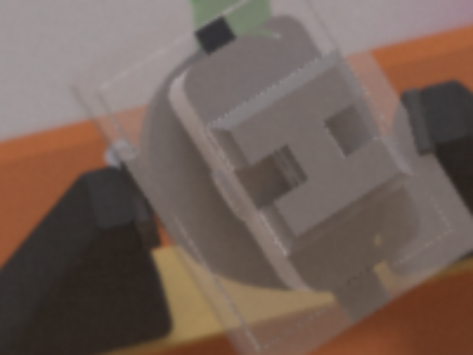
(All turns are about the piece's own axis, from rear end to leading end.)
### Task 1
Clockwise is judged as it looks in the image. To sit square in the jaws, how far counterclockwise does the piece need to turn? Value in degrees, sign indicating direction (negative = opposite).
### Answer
-17

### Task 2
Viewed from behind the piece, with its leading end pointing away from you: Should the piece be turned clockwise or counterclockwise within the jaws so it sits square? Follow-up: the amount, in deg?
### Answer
Counterclockwise, 17°
